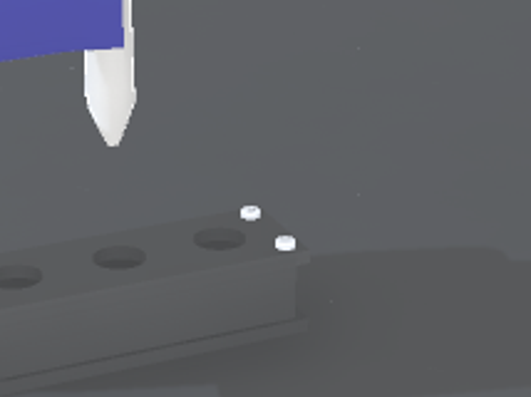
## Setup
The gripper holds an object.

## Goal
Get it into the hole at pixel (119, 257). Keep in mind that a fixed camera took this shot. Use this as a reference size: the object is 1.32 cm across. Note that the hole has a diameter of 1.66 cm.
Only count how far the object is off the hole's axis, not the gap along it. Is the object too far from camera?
No
